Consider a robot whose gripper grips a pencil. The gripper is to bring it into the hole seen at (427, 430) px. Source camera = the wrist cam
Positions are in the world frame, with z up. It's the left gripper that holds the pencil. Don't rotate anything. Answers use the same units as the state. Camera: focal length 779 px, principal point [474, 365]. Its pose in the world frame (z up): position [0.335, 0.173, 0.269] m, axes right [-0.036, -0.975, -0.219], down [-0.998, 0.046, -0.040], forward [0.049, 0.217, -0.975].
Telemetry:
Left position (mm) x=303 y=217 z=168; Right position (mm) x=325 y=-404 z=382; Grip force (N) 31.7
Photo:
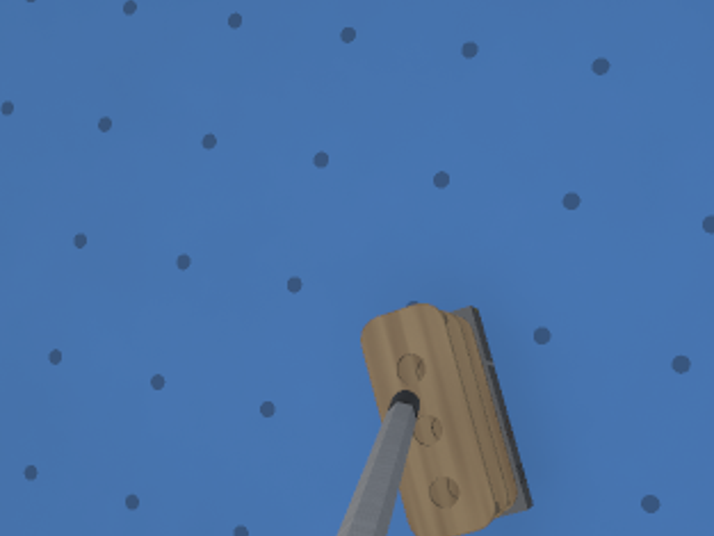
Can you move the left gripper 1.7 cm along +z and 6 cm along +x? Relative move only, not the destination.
x=60 y=0 z=17
